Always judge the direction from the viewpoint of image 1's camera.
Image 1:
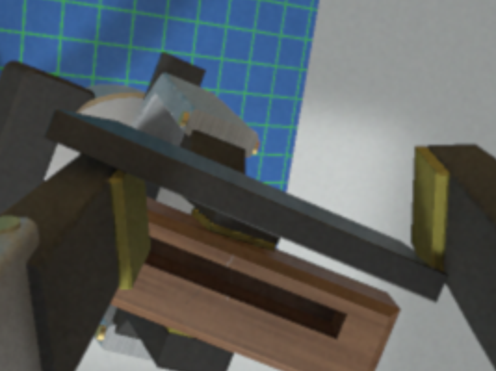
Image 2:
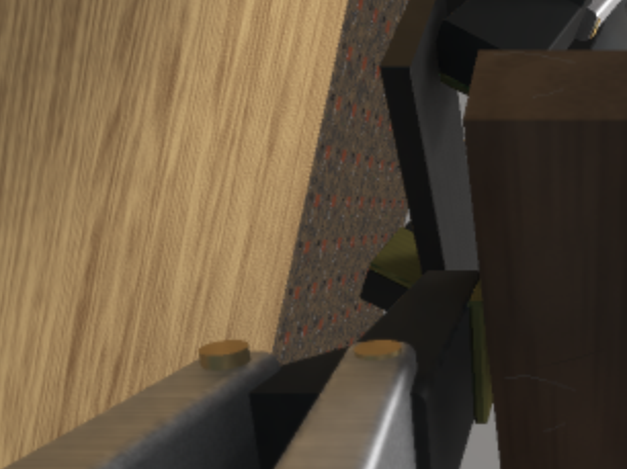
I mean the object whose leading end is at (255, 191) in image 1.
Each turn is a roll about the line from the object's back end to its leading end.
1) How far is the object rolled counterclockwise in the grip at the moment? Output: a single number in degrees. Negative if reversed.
-24
